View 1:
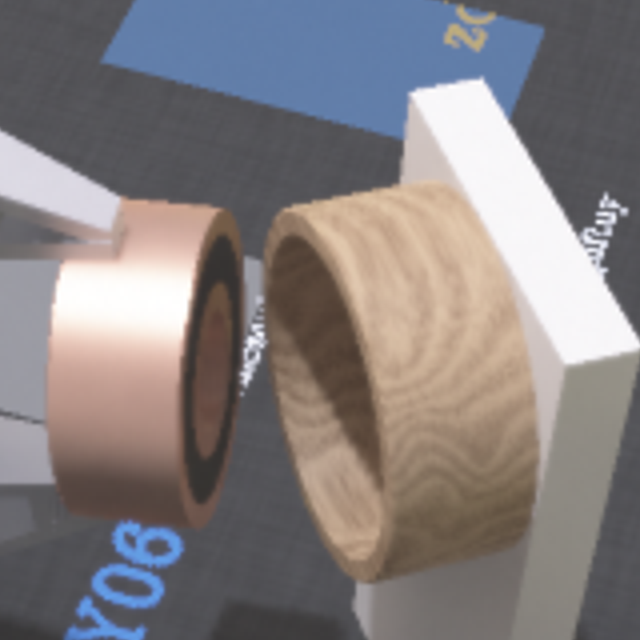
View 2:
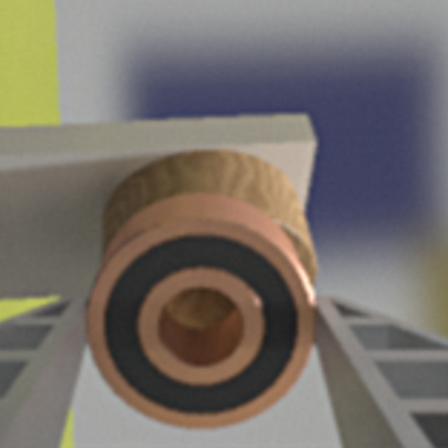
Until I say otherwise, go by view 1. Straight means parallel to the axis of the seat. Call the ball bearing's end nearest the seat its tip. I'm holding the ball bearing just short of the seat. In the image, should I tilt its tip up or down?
Up
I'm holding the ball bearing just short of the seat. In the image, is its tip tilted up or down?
Down
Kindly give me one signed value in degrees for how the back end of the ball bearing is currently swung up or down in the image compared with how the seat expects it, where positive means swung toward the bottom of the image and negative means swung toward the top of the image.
-18°
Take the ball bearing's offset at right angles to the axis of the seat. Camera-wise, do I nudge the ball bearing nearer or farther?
nearer
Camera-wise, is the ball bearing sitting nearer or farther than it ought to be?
farther
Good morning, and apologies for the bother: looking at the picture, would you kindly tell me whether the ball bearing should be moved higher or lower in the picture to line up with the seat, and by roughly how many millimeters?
Lower, by 6 mm
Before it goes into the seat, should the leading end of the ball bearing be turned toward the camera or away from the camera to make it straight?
away
